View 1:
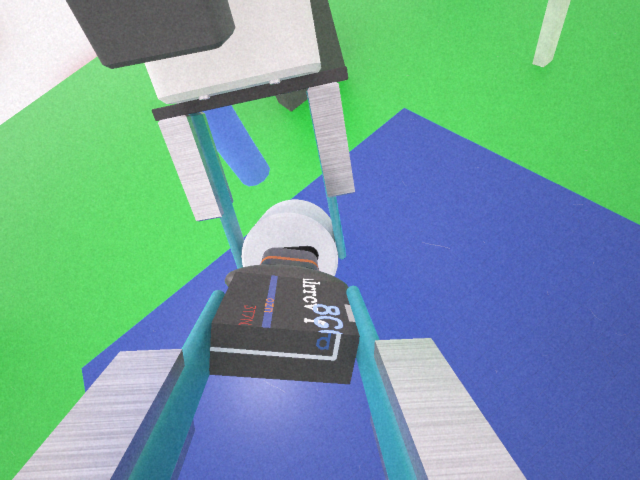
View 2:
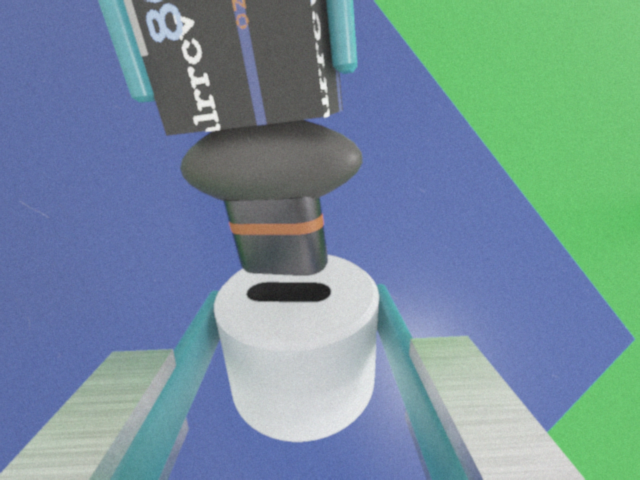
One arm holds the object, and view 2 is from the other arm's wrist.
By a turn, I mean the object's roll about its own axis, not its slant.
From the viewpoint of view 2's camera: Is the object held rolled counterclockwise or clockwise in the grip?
clockwise

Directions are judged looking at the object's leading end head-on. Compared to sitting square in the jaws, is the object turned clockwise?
no
